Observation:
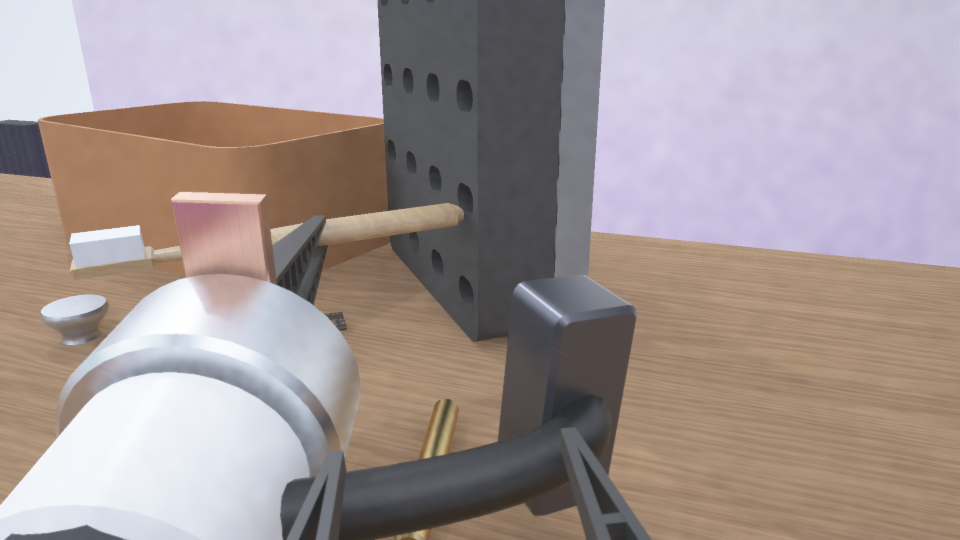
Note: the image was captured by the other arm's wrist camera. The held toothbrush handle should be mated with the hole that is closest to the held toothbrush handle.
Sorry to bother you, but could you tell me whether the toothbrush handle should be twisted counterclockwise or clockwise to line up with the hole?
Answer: Counterclockwise
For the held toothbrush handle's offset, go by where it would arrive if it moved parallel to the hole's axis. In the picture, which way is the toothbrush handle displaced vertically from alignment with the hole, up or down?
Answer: Down
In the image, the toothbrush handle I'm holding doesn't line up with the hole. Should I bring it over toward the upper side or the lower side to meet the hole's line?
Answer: upper
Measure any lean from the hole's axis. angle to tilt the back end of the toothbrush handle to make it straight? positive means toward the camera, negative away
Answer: -3°
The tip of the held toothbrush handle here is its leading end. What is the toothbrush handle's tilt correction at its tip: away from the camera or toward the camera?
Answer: The tip needs 3° toward the camera.
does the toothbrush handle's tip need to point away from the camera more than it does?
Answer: no
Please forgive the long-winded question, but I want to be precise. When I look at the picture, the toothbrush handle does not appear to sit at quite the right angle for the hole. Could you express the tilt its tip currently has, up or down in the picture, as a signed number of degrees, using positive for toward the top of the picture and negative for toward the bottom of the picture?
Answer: +2°
